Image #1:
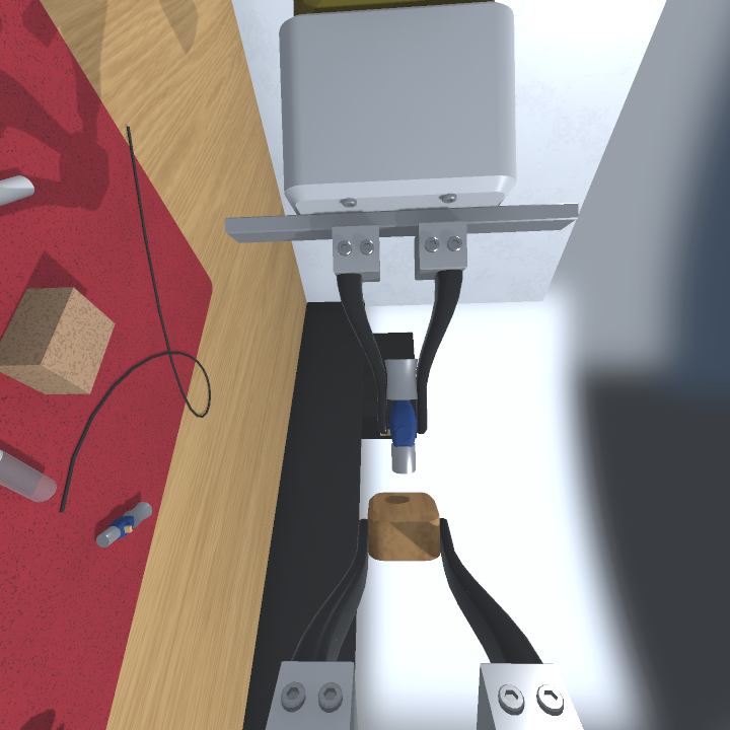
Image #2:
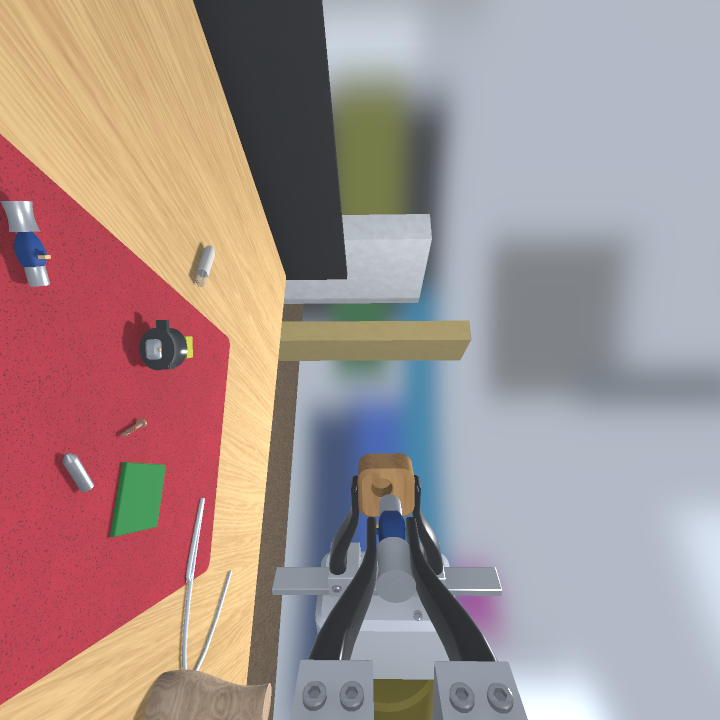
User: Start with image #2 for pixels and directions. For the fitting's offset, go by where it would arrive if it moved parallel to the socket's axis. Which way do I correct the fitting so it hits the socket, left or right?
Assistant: left
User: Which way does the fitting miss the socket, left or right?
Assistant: right
